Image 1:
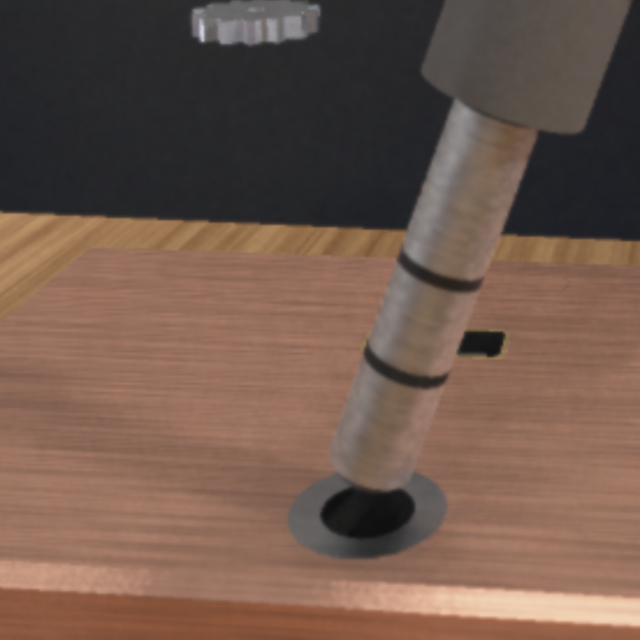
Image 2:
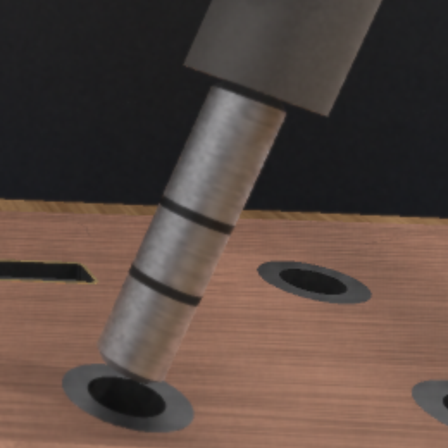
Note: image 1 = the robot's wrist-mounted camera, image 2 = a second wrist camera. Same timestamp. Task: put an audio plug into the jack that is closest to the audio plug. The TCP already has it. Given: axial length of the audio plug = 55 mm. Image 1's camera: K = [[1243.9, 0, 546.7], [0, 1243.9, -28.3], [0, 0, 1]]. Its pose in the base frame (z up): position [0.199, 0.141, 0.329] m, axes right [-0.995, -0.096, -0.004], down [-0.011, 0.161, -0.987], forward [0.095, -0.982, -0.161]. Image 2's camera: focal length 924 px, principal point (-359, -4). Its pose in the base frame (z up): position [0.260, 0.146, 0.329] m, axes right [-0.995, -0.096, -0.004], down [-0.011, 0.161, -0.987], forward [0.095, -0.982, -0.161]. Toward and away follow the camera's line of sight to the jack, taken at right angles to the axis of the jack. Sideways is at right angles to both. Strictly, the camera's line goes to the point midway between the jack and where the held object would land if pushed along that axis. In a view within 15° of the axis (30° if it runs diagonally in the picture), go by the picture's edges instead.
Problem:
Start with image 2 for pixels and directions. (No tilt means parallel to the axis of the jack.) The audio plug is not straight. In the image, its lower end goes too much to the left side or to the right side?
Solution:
left

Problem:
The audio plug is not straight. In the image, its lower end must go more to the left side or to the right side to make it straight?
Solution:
right

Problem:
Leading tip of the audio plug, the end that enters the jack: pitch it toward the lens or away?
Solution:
Away

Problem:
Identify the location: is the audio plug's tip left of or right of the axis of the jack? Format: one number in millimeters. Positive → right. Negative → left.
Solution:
0
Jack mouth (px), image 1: (368, 510)
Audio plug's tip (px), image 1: (365, 474)
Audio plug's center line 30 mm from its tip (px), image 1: (502, 97)
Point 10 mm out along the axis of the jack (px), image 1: (364, 383)
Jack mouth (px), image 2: (125, 396)
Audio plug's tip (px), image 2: (125, 369)
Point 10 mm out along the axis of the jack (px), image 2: (134, 302)
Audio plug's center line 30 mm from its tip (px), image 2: (252, 89)
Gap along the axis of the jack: 3 mm
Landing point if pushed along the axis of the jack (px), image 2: (123, 395)
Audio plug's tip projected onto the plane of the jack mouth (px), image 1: (366, 509)
